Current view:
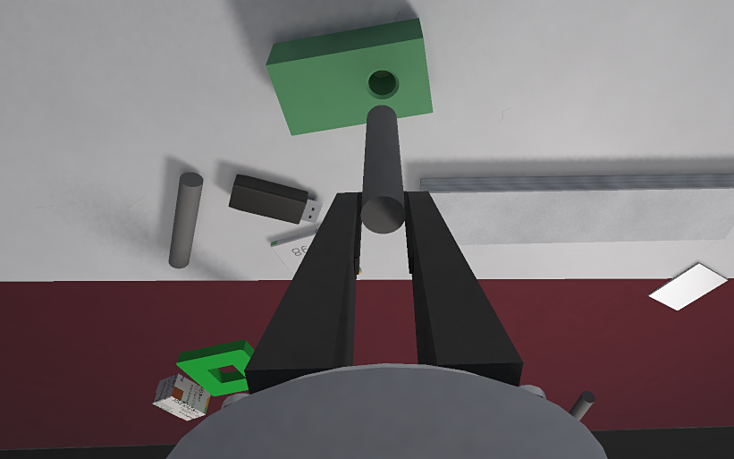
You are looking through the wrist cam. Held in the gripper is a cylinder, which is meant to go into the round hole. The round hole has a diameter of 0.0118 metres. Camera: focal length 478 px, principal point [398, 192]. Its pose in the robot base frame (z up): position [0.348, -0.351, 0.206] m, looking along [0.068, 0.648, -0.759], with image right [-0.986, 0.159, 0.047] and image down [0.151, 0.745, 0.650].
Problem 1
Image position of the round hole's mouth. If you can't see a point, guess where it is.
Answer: [382, 84]

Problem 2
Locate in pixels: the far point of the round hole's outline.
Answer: [382, 96]

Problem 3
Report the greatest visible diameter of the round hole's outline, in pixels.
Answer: 28

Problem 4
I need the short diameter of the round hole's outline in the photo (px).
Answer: 25

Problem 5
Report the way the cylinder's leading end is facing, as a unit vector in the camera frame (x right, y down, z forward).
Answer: [-0.03, -0.50, 0.87]

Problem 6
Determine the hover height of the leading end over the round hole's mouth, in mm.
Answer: 27.8

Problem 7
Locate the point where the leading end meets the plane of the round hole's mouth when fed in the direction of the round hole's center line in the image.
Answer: [380, 84]

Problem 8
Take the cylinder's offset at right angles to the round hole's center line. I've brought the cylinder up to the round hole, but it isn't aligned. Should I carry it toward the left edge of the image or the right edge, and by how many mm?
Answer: The right edge, 0.7 mm

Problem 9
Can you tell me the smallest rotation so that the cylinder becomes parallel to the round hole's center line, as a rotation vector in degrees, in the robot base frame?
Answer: [-11, 1, 0]

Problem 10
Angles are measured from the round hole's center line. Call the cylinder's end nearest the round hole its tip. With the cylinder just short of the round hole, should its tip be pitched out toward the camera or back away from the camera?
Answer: Out toward the camera

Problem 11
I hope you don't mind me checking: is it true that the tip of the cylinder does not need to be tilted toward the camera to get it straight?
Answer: No

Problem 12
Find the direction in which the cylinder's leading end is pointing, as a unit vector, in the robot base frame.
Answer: [0.02, 0.18, -0.98]
